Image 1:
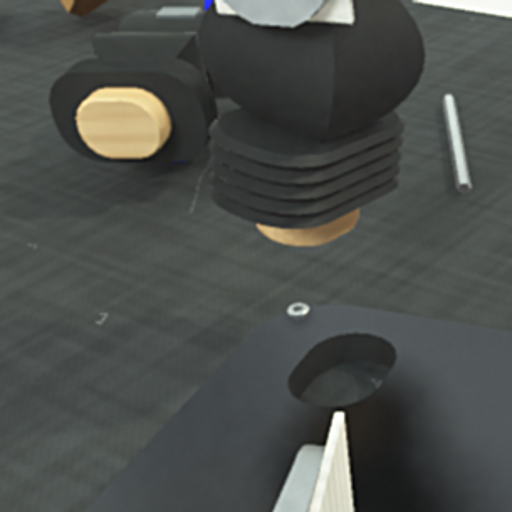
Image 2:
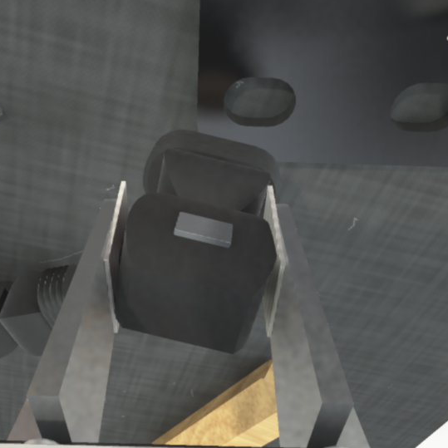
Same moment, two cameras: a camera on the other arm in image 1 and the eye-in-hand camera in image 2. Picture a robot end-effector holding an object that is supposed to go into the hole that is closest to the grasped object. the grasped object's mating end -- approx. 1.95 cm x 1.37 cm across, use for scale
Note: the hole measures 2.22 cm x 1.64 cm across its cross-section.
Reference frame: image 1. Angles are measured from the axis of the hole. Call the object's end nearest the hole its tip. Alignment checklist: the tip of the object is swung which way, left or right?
left
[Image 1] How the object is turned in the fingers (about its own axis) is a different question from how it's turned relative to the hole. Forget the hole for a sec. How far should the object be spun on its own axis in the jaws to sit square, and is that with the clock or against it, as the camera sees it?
10 degrees against the clock
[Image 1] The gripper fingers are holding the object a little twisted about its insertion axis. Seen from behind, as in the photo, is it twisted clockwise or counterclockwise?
Clockwise
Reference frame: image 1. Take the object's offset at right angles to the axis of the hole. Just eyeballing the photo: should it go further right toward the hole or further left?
It should go further right.
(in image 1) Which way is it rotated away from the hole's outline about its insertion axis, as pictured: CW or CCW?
CW
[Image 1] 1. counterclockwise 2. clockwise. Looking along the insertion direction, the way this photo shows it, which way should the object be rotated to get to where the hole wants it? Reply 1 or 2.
1
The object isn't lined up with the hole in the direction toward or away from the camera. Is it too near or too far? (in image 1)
Too far
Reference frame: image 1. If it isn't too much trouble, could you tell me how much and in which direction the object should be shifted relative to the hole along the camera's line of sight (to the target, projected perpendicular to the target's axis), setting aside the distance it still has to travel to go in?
16 mm toward the camera
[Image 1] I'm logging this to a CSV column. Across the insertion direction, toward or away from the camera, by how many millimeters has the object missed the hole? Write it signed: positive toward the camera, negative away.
-16
